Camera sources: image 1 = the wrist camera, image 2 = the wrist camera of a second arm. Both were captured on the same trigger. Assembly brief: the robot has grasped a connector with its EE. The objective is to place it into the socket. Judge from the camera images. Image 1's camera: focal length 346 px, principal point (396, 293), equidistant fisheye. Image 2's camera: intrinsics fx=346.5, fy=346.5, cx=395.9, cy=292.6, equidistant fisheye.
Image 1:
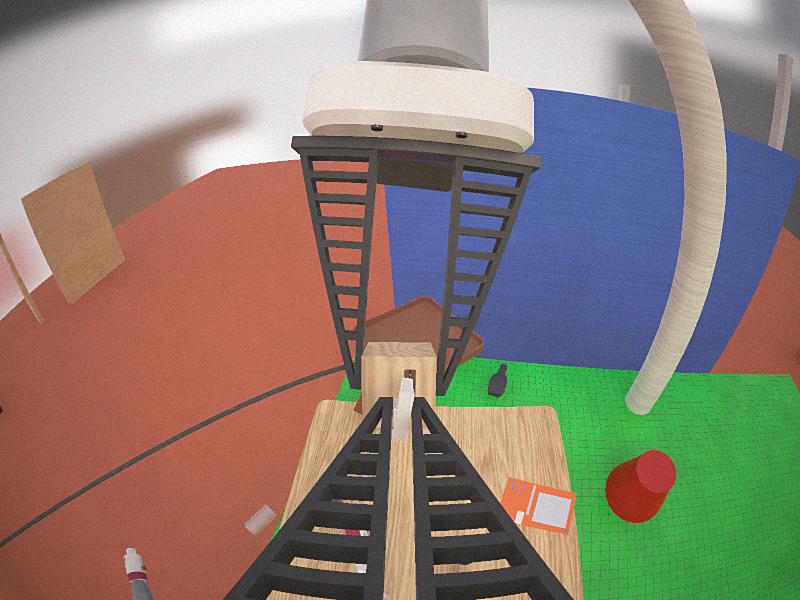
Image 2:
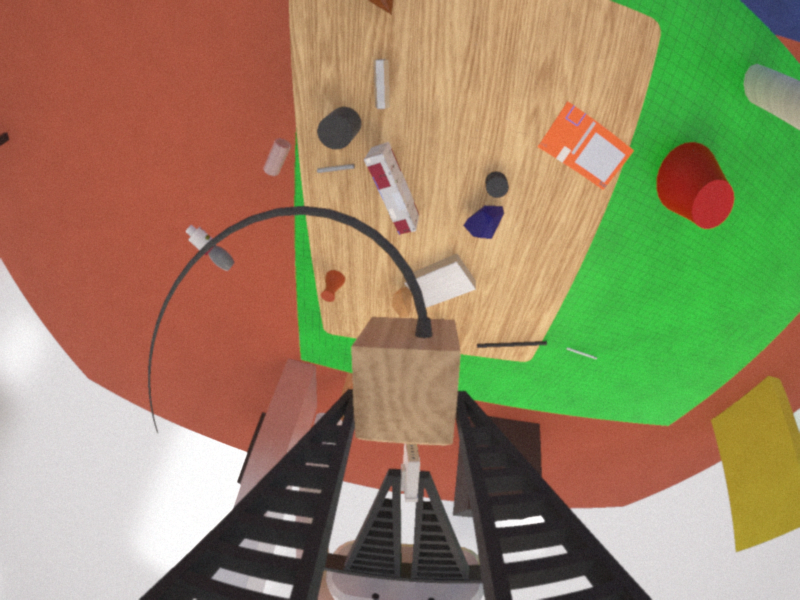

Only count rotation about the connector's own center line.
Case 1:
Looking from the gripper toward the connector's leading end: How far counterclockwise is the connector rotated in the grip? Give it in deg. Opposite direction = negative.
-10
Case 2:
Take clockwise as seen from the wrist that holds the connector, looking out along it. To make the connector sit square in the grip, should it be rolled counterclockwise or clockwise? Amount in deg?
Counterclockwise, 10 deg
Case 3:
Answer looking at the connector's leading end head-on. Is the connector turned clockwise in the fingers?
No
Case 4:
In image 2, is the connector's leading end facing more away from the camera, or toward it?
Toward
